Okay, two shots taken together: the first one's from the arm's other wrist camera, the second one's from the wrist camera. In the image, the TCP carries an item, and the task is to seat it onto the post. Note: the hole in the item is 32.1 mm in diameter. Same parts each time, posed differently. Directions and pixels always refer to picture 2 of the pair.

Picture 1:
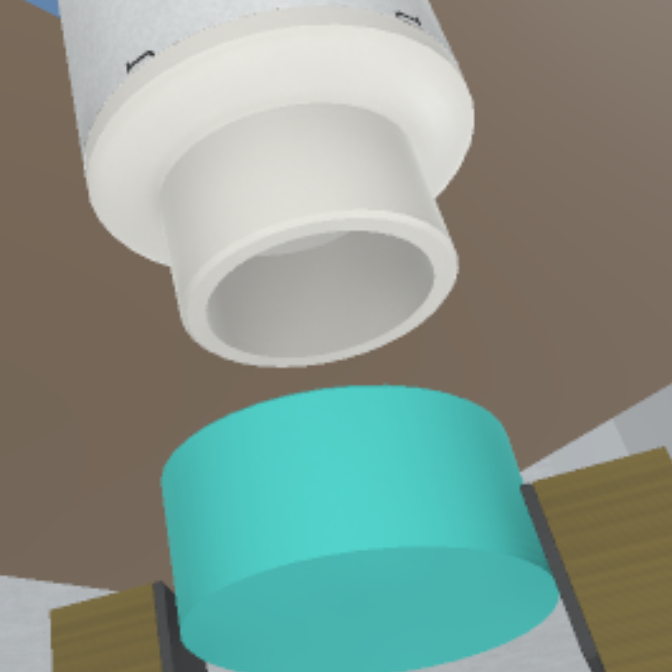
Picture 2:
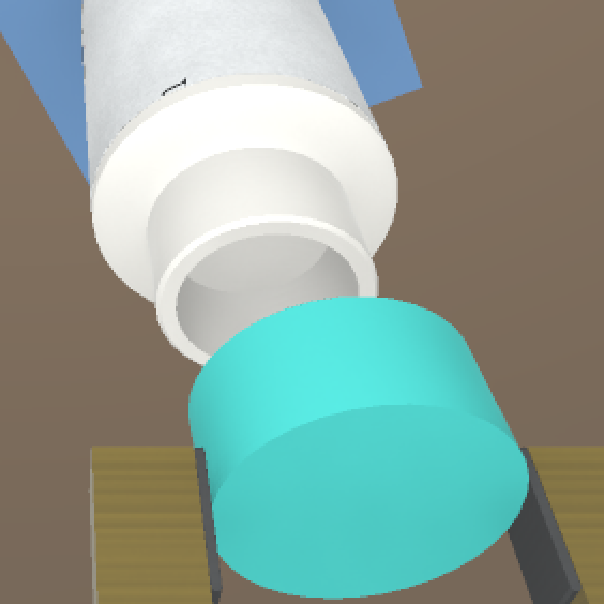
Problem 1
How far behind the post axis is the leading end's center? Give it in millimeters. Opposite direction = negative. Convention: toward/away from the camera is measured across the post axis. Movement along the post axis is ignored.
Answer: -0.7

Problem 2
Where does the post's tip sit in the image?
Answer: (267, 303)

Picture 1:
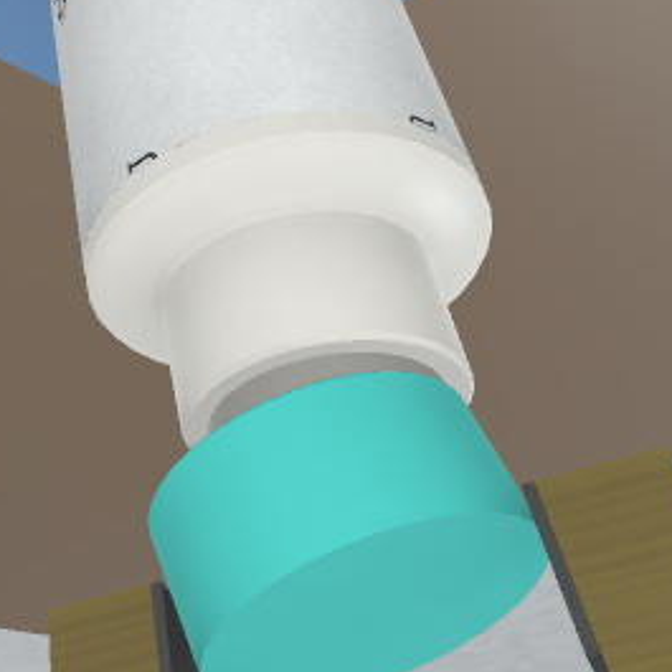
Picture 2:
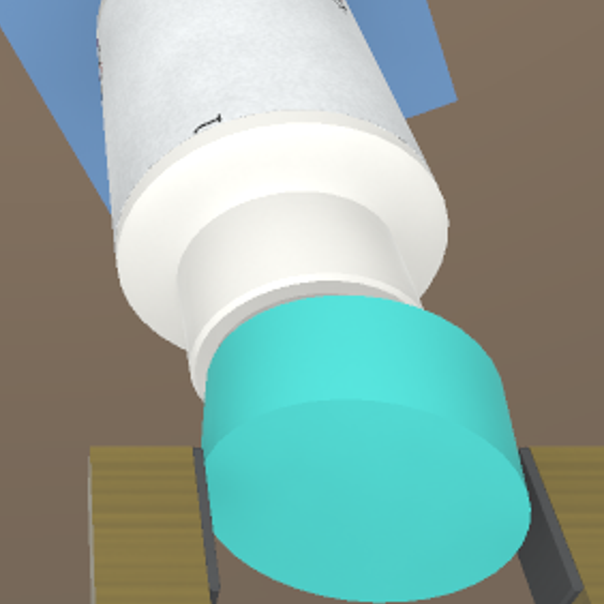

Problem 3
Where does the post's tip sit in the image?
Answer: (311, 363)
